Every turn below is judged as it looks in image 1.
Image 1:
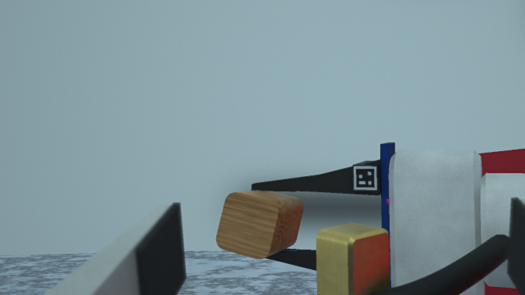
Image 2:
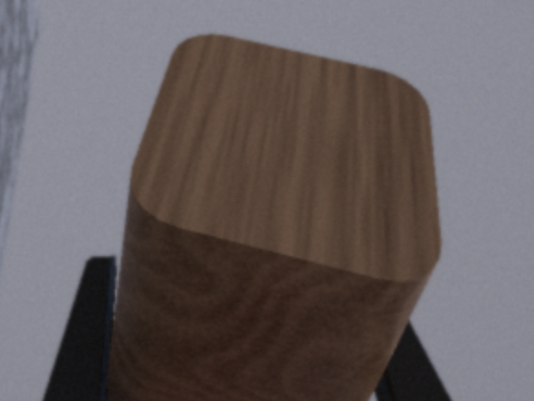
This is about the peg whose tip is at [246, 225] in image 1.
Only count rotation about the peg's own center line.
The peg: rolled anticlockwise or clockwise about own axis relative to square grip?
Clockwise

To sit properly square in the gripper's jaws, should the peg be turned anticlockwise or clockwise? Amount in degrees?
13 degrees anticlockwise

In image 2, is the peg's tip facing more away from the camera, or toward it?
Toward

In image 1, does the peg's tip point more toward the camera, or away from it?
Toward
